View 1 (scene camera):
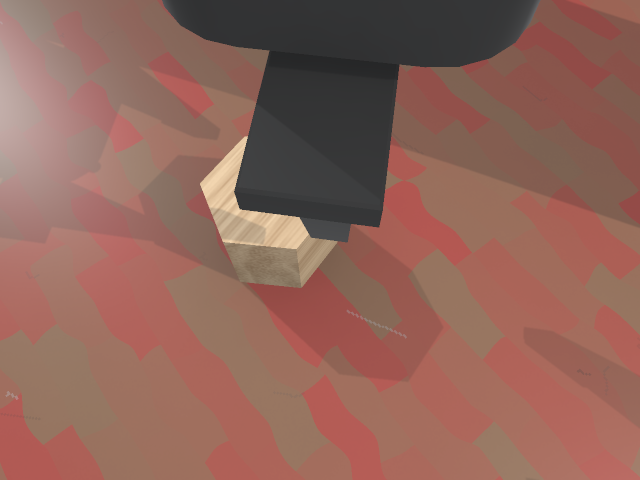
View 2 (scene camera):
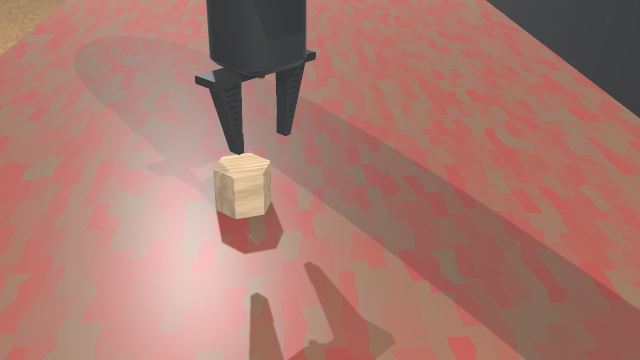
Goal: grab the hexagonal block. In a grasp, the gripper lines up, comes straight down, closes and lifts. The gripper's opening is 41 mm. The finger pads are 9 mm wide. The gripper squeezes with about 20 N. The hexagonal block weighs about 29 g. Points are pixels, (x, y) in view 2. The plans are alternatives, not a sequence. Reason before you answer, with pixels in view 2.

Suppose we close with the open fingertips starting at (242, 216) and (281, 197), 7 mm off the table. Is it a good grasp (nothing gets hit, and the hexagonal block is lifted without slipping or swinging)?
Way in: clear.
The fingers overlap it by 29 mm from their tips.
They only catch its edge, so the first finger pushes it aside.
Answer: No.

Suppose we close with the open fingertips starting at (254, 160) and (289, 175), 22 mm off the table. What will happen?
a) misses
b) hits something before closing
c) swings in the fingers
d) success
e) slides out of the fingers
Way in: clear.
Between the pads: nothing. They close 6 mm to the side of it.
Answer: a
